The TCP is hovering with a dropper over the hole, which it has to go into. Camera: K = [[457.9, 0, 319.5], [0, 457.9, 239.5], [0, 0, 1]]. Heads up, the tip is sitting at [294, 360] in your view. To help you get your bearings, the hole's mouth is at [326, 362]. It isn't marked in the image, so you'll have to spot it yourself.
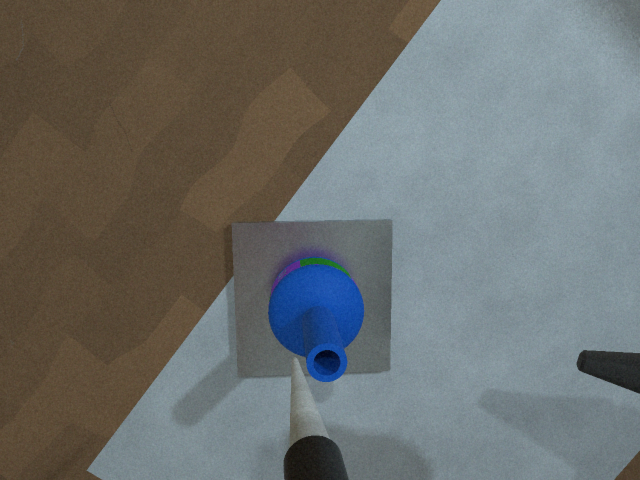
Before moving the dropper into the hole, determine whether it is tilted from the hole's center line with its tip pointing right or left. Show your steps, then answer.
Tip at [294, 360]
50 mm back along its center line: [310, 450]
If it were straight, that would be at [298, 451]
The difference has a component of 12.3 px right
At about 4.39 px/mm, that's 12.3 / 4.39 = 2.8 mm
Its back end leans asin(2.8 / 50) = 3° that way, so its tip points left
Answer: Left

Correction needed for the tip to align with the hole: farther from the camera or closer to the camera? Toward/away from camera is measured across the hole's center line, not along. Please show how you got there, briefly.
Tip at [294, 360], hole at [326, 362]
Gap along the axis ≈ 43.5 mm
Pushed straight in, it lands at [293, 318]
Its miss has a component of 49.0 px closer to the camera
Scale that way ≈ 2.19 px/mm
Offset = 49.0 / 2.19 = 22.4 mm
Answer: Farther

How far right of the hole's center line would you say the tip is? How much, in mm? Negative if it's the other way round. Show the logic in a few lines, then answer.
Tip at [294, 360], hole at [326, 362]
Gap along the axis ≈ 43.5 mm
Pushed straight in, it lands at [293, 318]
Its miss has a component of 27.6 px left
Scale that way ≈ 2.31 px/mm
Offset = 27.6 / 2.31 = 11.9 mm
Answer: -11.9
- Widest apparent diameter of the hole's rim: 27 px
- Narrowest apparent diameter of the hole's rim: 25 px
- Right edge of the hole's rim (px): [340, 360]
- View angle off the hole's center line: 25°
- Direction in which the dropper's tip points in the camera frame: [-0.13, -0.15, 0.98]
